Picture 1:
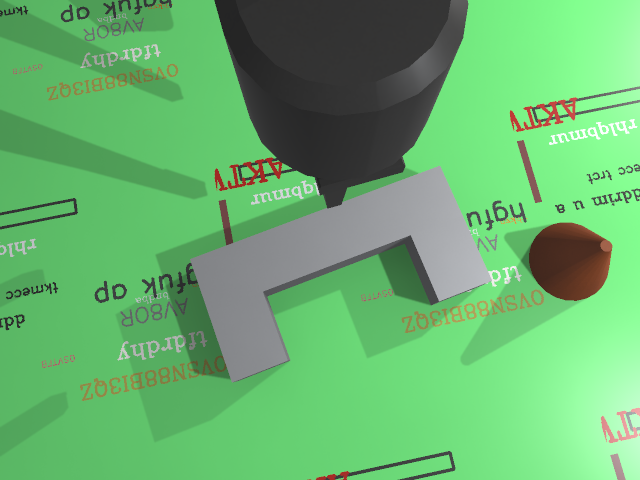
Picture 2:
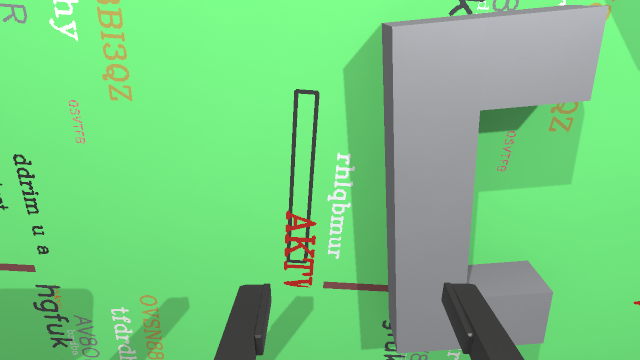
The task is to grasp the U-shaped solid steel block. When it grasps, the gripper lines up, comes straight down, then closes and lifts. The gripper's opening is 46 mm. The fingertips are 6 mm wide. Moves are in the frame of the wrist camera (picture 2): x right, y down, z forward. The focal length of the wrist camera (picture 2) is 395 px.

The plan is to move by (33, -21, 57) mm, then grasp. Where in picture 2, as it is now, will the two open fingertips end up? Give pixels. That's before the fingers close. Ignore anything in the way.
(368, 201) and (480, 200)

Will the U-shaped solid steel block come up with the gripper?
Yes

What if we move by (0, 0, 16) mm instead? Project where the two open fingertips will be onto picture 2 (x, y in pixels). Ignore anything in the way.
(277, 277) and (426, 276)

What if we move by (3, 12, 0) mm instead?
(283, 338) and (454, 336)

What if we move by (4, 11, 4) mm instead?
(285, 329) and (451, 328)

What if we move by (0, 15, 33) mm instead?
(282, 307) and (412, 306)
